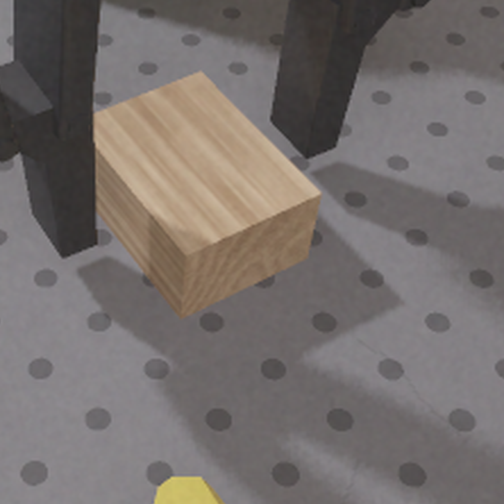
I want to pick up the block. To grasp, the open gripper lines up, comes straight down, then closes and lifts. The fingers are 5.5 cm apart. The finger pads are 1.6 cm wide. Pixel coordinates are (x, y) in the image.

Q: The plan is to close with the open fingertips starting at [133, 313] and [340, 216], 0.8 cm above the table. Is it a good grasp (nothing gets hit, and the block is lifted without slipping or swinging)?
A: Yes.
